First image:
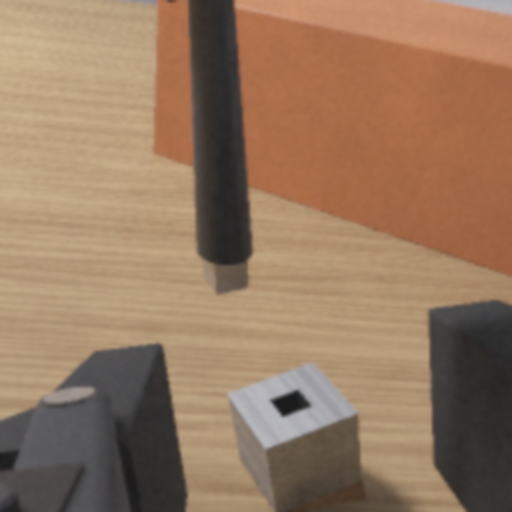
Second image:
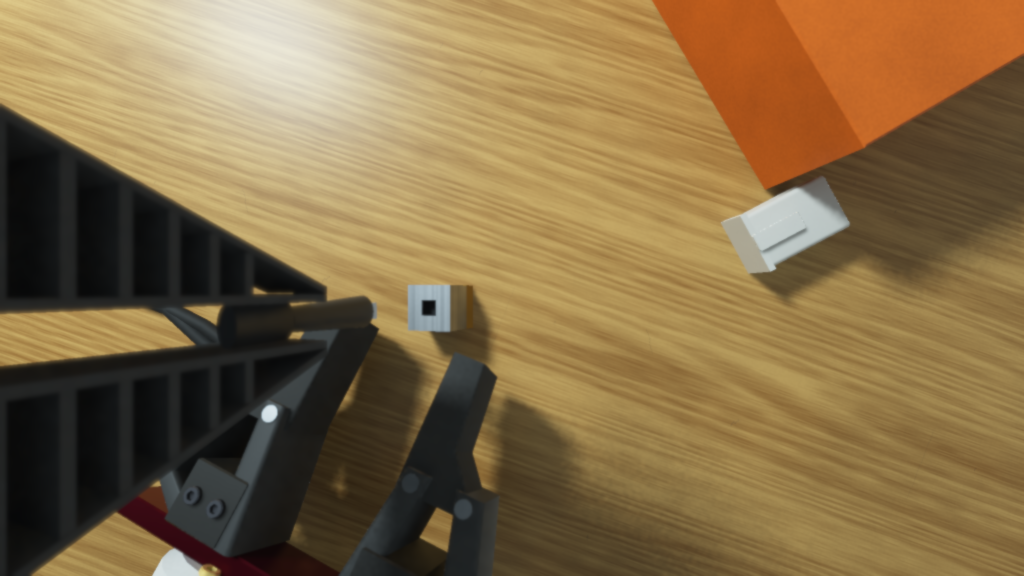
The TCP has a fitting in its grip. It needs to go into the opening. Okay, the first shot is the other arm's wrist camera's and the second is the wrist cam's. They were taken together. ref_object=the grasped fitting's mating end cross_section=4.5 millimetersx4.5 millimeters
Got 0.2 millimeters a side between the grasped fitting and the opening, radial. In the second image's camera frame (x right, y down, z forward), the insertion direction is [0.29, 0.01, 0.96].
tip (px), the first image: (226, 285)
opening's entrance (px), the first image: (290, 403)
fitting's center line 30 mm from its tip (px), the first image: (212, 24)
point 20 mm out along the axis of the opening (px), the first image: (276, 286)
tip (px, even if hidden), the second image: (370, 310)
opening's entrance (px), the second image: (428, 307)
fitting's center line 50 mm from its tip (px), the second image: (237, 325)
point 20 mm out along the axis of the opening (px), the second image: (396, 310)
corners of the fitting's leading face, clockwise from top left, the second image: (364, 303), (376, 303), (376, 317), (364, 317)
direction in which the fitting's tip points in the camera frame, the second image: [0.18, -0.01, 0.98]
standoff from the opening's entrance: 23 mm
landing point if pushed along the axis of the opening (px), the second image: (409, 307)
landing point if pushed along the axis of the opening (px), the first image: (249, 418)

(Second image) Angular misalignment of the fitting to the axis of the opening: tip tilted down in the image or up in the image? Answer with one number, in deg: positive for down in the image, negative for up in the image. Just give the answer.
-1

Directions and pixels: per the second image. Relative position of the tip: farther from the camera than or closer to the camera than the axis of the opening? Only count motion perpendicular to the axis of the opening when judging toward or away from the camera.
farther

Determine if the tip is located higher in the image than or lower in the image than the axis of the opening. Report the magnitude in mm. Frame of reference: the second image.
0 mm

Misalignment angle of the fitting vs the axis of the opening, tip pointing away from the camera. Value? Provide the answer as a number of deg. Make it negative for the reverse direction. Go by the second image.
6

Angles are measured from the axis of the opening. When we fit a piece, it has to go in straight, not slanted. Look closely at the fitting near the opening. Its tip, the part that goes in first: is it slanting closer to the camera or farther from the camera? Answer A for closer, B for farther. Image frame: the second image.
B

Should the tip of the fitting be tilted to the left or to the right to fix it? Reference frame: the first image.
The tip should be tilted to the right.

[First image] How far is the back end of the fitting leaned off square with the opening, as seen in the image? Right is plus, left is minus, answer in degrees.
6°
